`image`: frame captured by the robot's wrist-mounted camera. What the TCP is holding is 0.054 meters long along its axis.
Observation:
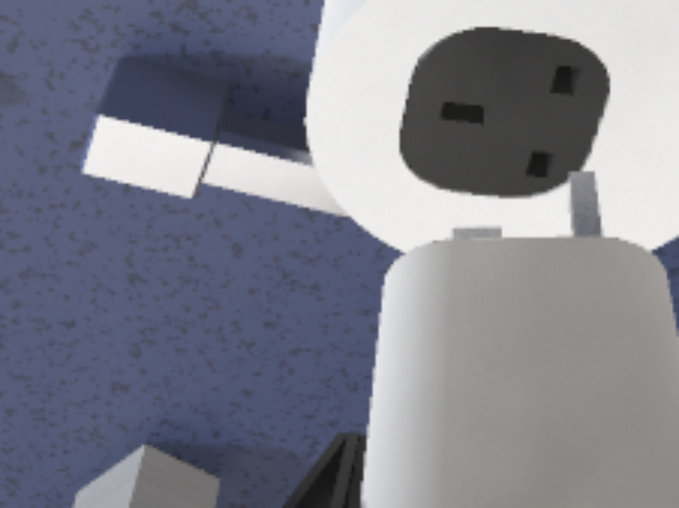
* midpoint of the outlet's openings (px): (503, 117)
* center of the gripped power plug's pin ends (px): (522, 232)
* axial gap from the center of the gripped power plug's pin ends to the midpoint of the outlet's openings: 25.3 mm
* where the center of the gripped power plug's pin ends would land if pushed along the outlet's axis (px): (514, 117)

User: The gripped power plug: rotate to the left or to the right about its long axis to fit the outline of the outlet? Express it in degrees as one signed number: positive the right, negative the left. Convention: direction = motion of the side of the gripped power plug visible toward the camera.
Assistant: 12

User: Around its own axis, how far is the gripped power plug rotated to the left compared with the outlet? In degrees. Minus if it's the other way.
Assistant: 12

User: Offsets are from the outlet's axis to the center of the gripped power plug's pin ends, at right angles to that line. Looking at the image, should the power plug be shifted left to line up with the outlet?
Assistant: Yes

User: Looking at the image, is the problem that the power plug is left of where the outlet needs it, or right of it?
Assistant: It's right of it.

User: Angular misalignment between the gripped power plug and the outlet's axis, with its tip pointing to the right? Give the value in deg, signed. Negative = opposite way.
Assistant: 1

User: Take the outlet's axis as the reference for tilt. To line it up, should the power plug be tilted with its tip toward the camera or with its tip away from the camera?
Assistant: Tilt it 2° with its tip toward the camera.
